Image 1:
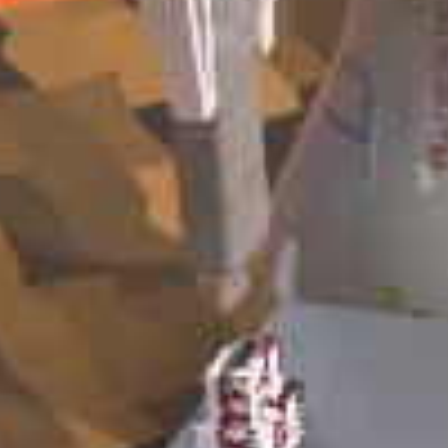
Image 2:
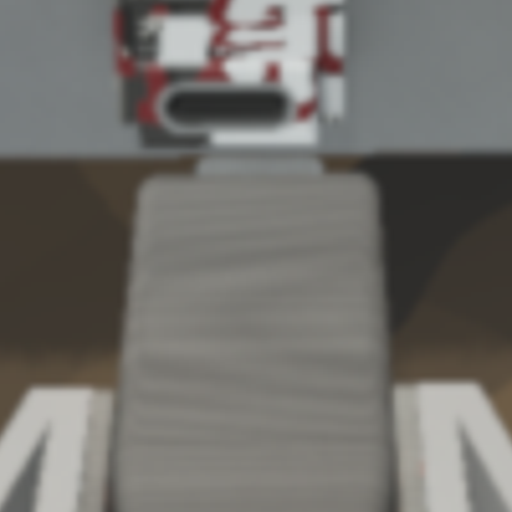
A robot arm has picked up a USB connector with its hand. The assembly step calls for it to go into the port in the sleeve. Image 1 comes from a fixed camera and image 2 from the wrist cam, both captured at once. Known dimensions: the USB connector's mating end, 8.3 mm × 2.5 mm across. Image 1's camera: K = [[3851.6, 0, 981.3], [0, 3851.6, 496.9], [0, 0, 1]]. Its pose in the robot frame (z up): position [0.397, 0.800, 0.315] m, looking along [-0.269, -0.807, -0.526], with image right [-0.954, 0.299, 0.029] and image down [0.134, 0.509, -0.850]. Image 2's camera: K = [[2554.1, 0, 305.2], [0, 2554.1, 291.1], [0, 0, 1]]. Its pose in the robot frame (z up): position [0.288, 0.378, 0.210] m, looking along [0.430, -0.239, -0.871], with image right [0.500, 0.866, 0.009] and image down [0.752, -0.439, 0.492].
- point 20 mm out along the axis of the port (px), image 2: x=221, y=248
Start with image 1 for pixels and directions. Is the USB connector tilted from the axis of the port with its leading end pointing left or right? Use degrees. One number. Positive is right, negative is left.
0
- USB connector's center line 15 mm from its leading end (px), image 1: x=223, y=198
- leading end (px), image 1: x=231, y=298
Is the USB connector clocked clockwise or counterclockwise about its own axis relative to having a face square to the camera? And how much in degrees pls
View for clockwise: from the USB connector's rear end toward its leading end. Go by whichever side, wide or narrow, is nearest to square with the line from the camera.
Unclear from this view: probably between 39° clockwise and 5° clockwise. A closer look or another angle would help.
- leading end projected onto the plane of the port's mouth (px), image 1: x=236, y=362
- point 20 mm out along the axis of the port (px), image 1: x=231, y=223
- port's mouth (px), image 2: x=227, y=107
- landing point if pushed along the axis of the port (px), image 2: x=260, y=106
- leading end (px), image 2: x=259, y=171
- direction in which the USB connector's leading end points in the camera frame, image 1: [-0.03, 0.85, 0.53]
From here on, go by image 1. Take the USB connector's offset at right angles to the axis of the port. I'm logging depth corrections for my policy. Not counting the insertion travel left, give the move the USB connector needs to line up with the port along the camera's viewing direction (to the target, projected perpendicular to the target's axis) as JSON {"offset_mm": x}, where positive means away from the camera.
{"offset_mm": 2}
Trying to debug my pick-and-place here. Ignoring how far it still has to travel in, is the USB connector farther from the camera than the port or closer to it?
Closer
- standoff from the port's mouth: 10 mm
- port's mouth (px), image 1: x=242, y=354
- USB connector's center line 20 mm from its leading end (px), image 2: x=257, y=328
